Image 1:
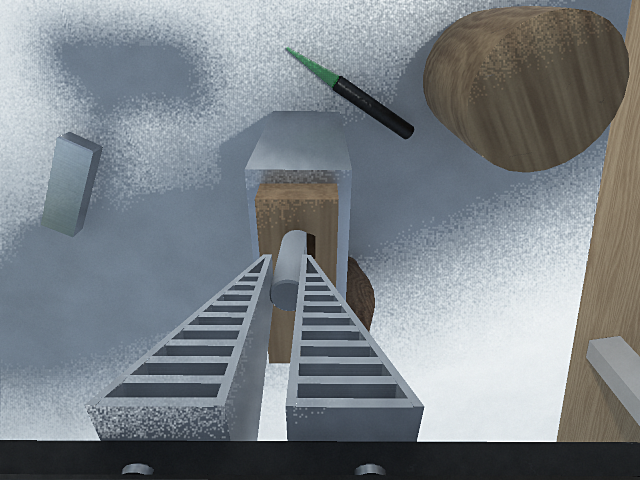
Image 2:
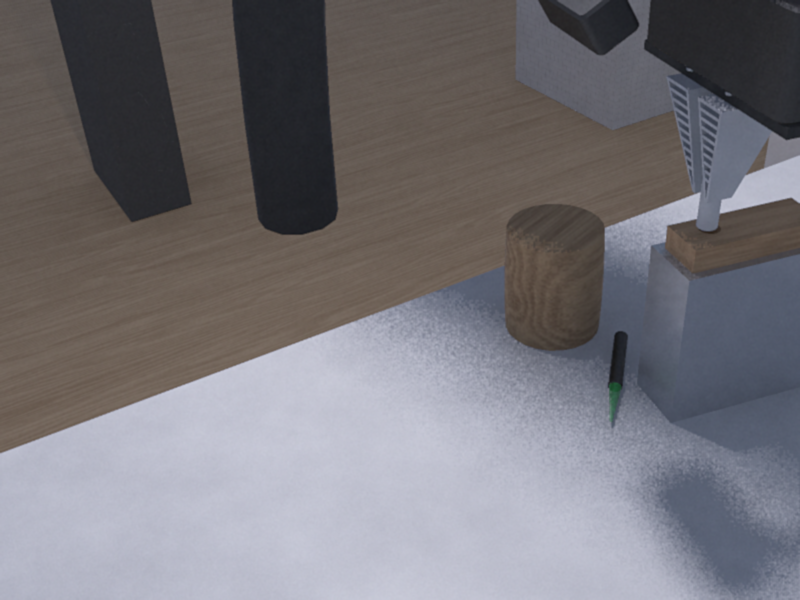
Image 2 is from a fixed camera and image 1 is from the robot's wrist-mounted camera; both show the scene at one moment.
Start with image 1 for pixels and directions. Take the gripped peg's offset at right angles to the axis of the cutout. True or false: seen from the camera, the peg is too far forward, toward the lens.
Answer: True
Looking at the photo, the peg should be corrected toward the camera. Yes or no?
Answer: No
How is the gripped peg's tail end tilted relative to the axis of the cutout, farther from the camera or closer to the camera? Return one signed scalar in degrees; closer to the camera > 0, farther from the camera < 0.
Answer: 0.8
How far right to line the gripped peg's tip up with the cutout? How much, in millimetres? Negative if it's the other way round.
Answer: 2.9
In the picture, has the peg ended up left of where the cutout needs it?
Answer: Yes
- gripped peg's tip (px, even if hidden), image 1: [297, 243]
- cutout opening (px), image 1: [305, 247]
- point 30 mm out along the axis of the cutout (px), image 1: [302, 299]
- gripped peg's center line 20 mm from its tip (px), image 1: [292, 275]
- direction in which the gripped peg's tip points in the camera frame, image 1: [0.03, -0.49, 0.87]
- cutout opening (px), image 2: [709, 228]
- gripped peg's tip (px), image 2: [706, 226]
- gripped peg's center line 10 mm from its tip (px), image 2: [708, 210]
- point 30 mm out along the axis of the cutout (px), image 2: [716, 179]
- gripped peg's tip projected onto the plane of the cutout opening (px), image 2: [705, 231]
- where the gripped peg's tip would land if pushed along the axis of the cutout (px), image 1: [298, 238]
